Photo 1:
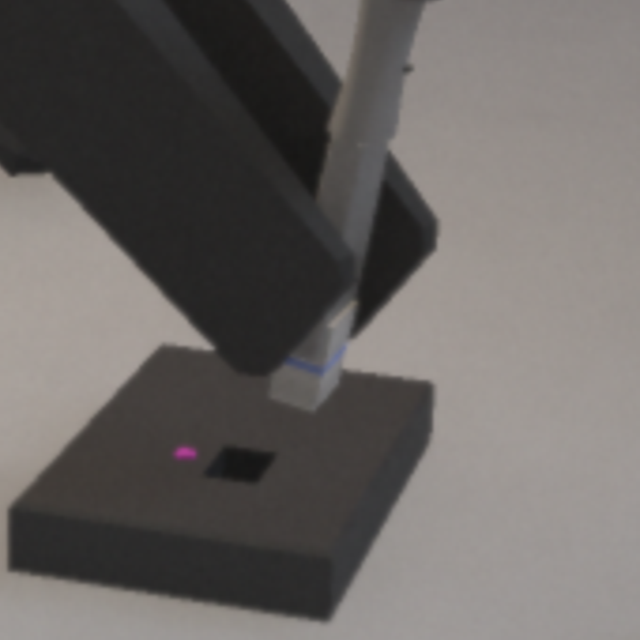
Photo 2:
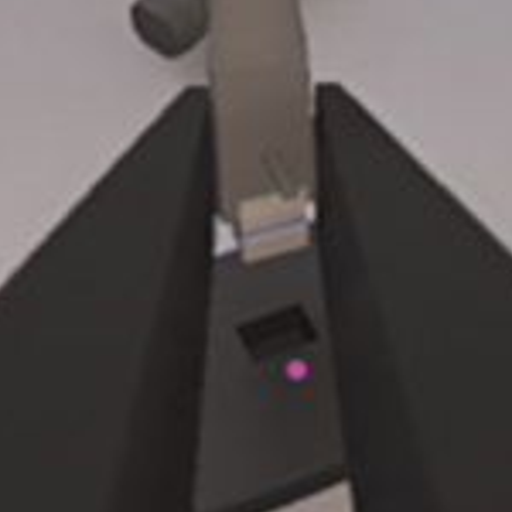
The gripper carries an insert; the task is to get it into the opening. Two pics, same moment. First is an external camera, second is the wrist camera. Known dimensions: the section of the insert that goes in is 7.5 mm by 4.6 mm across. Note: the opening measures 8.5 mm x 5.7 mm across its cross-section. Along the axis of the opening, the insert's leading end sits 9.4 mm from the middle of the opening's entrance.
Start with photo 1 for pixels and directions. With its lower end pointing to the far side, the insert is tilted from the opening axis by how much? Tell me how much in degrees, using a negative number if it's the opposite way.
4
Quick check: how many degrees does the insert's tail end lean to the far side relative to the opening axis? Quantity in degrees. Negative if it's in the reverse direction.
-4
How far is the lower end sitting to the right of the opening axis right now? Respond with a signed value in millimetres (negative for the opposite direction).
5.7
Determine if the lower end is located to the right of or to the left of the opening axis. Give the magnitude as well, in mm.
5.7 mm right
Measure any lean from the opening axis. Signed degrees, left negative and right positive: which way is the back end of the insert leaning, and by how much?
+8°
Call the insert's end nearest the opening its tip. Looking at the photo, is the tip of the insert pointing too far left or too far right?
It's pointing too far left.
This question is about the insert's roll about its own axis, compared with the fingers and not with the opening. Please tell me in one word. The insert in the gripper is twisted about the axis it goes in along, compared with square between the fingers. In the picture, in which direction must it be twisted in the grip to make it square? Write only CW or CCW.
CW
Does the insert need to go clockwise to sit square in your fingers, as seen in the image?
Yes
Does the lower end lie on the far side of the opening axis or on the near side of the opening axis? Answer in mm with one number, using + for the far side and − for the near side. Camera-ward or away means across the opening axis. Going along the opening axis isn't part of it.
-3.5
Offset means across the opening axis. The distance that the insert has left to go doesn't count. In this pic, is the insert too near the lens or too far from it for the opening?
Too near
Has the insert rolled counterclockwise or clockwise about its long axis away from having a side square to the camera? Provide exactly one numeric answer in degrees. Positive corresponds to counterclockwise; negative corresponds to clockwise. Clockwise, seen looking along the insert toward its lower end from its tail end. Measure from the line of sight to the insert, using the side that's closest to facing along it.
-13
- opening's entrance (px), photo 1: [240, 464]
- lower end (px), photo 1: [303, 391]
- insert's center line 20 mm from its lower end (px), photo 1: [346, 201]
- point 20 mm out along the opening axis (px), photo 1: [250, 272]
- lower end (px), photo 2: [269, 240]
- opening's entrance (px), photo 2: [276, 332]
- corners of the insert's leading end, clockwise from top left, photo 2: [232, 235], [293, 218], [307, 245], [245, 263]
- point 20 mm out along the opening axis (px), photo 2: [274, 234]
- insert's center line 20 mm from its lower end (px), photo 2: [260, 105]
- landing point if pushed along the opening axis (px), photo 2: [271, 285]
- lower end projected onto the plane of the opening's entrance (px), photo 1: [297, 481]
